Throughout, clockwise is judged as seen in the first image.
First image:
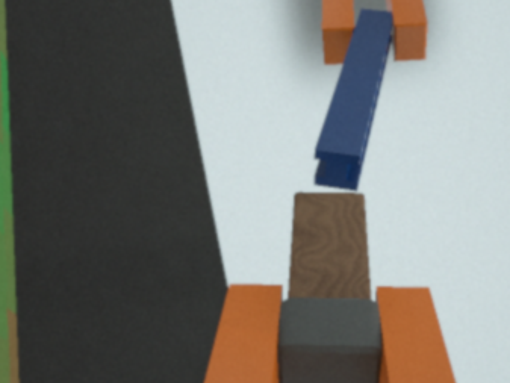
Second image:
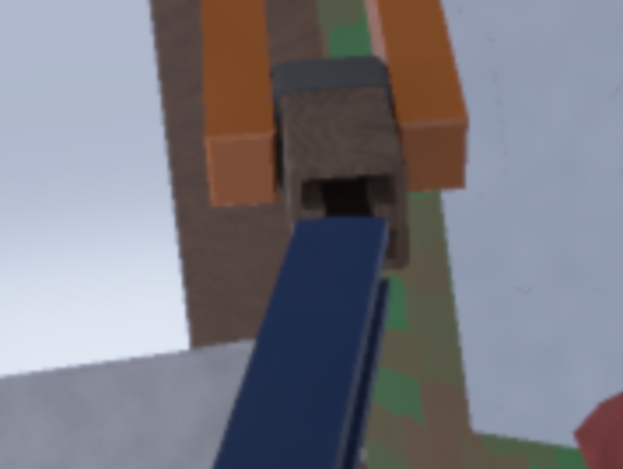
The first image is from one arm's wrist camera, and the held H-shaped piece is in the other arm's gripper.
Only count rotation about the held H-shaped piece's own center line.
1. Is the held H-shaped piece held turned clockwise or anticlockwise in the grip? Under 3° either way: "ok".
Clockwise
